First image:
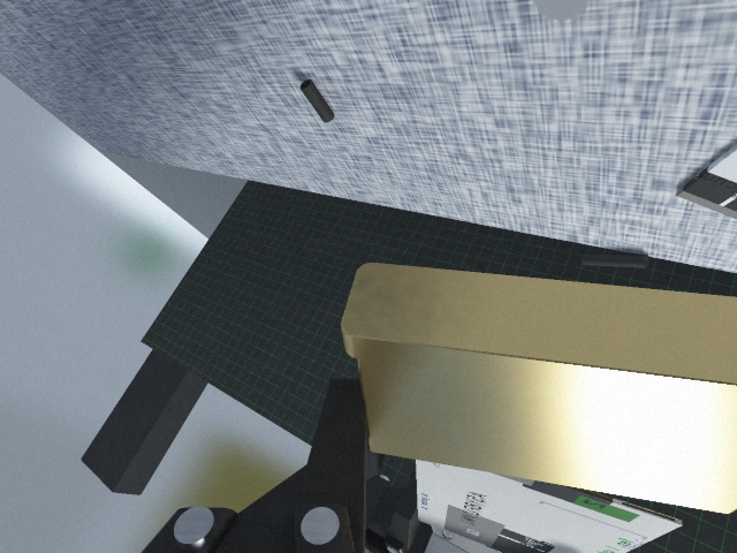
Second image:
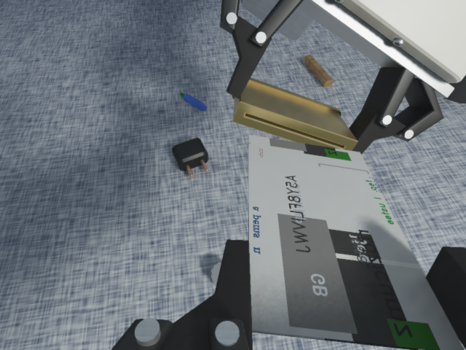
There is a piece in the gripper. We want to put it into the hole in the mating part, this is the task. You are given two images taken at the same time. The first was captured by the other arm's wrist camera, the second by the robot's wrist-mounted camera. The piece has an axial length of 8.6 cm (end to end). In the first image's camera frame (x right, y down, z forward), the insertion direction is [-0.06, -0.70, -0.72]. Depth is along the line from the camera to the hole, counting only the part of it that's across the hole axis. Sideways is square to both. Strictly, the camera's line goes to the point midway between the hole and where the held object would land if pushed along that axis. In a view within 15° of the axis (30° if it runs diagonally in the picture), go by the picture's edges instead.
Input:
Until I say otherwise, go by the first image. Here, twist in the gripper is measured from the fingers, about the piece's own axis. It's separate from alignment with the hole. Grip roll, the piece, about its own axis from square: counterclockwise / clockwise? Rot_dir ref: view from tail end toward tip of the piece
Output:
clockwise
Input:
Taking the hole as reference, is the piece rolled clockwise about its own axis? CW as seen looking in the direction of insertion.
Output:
no
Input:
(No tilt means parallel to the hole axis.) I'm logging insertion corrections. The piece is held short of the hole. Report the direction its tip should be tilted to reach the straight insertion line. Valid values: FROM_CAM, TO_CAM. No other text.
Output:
FROM_CAM
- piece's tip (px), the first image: (538, 475)
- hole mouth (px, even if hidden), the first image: (536, 452)
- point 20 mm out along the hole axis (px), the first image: (517, 488)
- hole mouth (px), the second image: (296, 131)
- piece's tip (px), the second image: (304, 144)
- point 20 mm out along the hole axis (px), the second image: (303, 152)
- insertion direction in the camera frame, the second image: [0.03, -0.57, 0.82]
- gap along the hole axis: 11 mm
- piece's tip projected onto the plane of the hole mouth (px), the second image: (300, 133)
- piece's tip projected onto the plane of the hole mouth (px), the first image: (549, 453)
